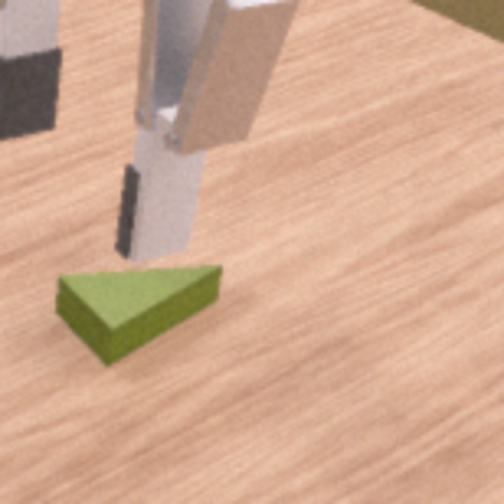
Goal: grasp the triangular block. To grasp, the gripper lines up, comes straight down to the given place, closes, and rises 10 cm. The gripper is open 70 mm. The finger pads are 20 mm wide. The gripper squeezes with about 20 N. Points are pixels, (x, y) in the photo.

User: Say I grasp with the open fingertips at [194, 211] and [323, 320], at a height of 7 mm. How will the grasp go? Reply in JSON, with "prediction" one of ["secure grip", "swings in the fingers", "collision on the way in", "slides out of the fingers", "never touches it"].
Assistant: {"prediction": "never touches it"}
